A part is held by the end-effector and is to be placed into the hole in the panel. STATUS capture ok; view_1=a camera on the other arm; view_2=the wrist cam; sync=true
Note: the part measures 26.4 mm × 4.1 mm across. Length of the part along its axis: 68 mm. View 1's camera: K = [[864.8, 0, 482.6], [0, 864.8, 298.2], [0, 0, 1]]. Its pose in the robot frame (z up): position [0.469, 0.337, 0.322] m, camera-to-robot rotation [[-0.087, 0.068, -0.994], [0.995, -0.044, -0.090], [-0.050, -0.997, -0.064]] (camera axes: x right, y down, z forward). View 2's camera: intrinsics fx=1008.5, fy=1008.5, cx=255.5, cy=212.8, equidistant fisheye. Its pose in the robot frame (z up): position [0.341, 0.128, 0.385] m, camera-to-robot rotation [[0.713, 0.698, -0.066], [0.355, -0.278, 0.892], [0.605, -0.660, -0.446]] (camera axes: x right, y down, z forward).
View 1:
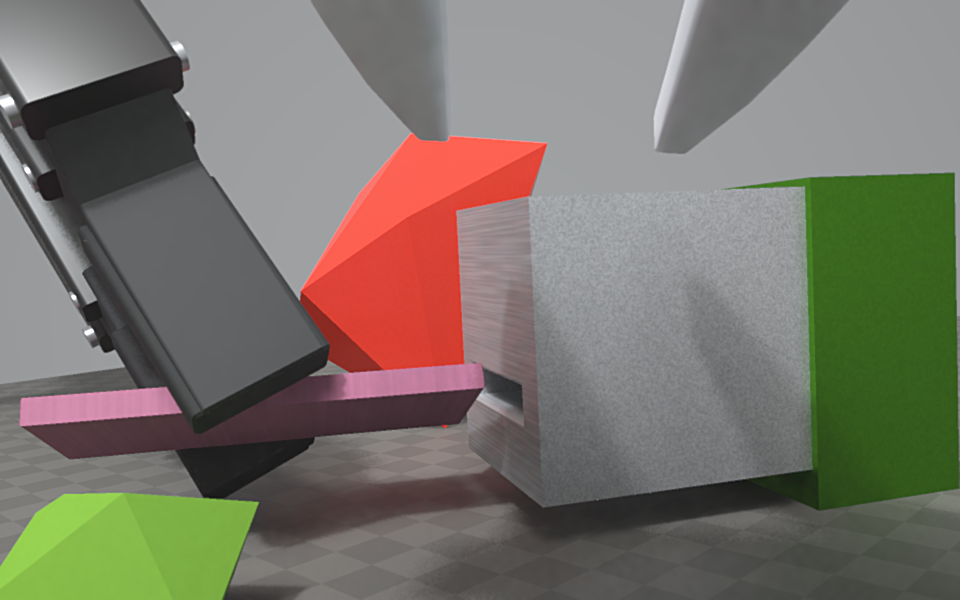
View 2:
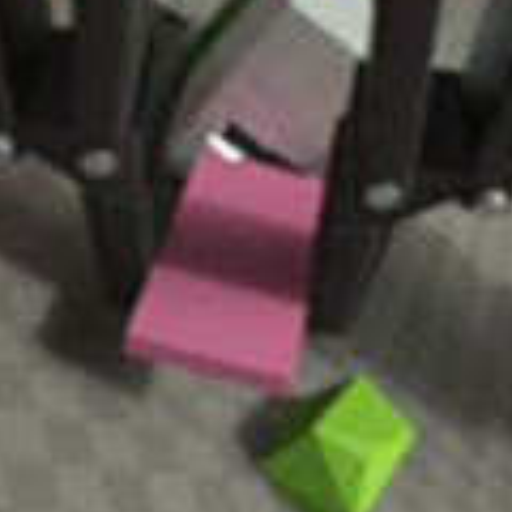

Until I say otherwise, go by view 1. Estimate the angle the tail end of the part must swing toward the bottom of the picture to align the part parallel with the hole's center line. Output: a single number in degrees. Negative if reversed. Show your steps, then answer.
Tip at (470,395)
50 mm back along its center line: (165,421)
If it were straight, that would be at (163,426)
The difference has a component of 5.0 px toward the top of the picture
At about 6.34 px/mm, that's 5.0 / 6.34 = 0.8 mm
Its tail end leans asin(0.8 / 50) = 1° that way, so its tip points toward the bottom of the picture
Final answer: 1
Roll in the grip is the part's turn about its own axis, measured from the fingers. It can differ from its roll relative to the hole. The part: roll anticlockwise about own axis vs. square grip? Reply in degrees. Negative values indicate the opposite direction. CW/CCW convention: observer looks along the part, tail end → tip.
-8
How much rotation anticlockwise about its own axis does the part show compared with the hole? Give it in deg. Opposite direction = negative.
24
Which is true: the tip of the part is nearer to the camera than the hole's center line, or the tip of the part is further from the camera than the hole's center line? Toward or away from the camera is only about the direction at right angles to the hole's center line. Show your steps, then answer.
View 1: tip at (470,395), hole at (495,391)
View 2: tip at (261,173), hole at (273,167)
Let g be the gap along the axis, d the offset away from view 1's camera, and s the offset downward in view 1
s ≈ 0.4 mm
In view 1 it looks 4.4 mm out along the axis: 0.96 g + 0.28 d = 4.4
In view 2 it looks -2.4 mm across the axis (right is positive): -0.93 d - 0.37 s = -2.4
Solving: g = 3.9 mm, d = 2.4 mm
Final answer: Further
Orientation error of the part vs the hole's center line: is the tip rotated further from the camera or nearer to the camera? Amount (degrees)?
4 degrees nearer
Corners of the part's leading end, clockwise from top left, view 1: (482,362), (485,387), (460,423), (457,402)
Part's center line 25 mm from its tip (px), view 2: (245,230)
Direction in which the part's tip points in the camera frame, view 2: [0.12, -0.47, 0.87]
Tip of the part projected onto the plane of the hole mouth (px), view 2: (262,164)
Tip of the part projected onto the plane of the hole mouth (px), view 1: (491,393)
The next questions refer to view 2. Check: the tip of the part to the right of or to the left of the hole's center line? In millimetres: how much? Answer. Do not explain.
2.4 mm left
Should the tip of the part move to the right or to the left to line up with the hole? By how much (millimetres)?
2.4 mm right
